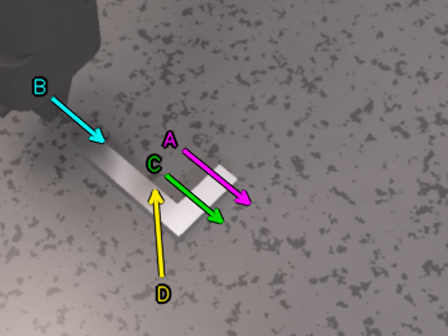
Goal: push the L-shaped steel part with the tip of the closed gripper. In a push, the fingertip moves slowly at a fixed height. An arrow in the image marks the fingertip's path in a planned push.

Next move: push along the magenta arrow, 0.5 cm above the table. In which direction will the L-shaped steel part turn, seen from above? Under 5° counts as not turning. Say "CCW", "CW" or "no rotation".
CW
